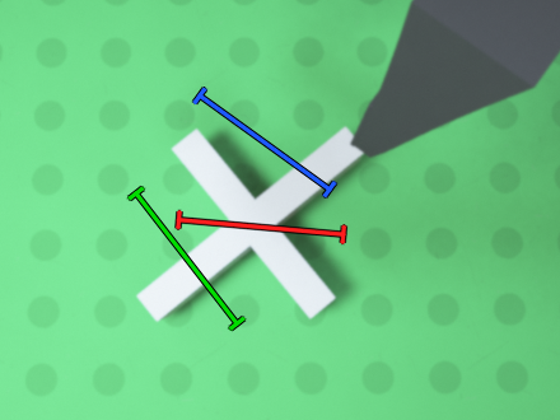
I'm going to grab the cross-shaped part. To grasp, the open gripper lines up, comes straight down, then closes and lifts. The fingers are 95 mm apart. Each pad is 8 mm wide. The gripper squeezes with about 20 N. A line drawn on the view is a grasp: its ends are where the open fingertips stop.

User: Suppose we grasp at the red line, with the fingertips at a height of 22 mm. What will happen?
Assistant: It's held firmly, and lifts cleanly.
